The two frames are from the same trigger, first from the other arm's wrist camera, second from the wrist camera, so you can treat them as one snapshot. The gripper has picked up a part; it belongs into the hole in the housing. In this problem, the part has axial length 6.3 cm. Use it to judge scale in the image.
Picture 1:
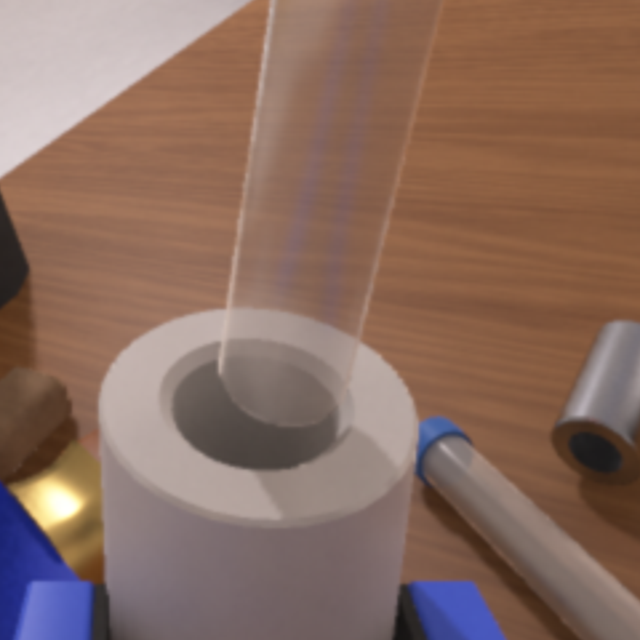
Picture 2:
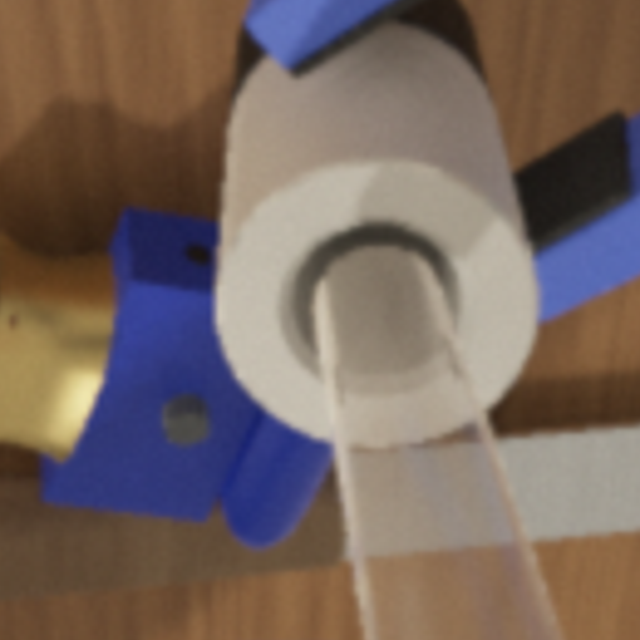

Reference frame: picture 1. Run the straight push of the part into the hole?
Not yet. Swing the part's rear end 5° to the left and 7° further from the camera, pivoting on its tip. Move the part 0.0020 m to the left. Then guide it straight in.
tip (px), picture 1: x=281, y=381
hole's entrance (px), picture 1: x=255, y=398
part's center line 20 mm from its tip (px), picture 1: x=320, y=181
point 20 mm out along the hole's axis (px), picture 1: x=264, y=188
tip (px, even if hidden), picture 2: x=377, y=303
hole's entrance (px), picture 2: x=377, y=308
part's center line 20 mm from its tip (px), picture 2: x=408, y=423
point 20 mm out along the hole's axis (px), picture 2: x=390, y=463
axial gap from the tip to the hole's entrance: 0.0029 m
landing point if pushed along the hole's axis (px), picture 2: x=376, y=284
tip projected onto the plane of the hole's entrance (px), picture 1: x=279, y=409
